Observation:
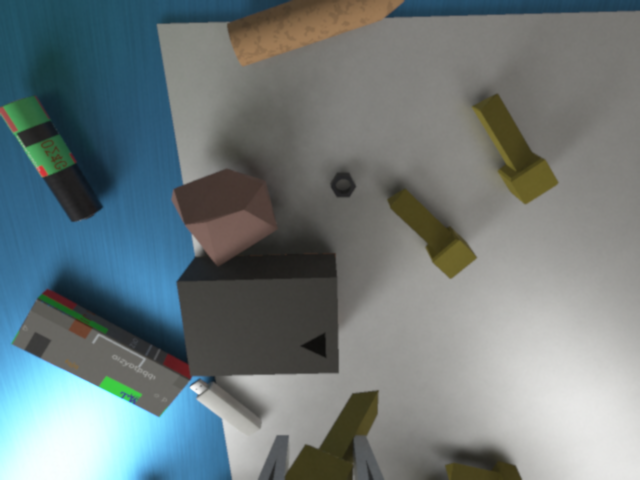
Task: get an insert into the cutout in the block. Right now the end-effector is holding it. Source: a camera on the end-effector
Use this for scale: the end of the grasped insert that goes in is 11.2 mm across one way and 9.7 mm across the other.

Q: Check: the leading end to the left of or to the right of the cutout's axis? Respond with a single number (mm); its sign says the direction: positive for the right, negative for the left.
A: 18.9

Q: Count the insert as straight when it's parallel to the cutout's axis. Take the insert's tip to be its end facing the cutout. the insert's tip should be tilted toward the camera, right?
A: no

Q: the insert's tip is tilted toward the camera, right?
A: yes

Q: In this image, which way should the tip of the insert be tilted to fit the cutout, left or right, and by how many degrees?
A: Left, 27.7 degrees

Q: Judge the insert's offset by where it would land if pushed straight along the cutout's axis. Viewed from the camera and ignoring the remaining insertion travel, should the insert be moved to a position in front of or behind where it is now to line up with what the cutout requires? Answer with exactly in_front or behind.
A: behind

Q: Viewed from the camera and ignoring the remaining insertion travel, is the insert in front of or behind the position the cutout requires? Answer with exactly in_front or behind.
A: in_front

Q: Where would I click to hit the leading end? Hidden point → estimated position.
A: (369, 398)

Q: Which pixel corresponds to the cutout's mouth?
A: (317, 345)

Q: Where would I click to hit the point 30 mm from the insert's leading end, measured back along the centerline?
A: (331, 468)

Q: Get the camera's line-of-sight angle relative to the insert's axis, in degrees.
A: 48.3°

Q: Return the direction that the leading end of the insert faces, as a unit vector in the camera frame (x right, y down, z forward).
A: [0.46, -0.39, 0.80]

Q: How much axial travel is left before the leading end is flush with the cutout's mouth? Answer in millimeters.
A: 39.9 mm

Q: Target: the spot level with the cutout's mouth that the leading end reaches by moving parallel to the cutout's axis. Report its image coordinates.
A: (360, 336)

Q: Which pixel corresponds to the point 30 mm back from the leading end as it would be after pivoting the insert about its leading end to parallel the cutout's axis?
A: (380, 470)

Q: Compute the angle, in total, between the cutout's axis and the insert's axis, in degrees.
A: 28.0°
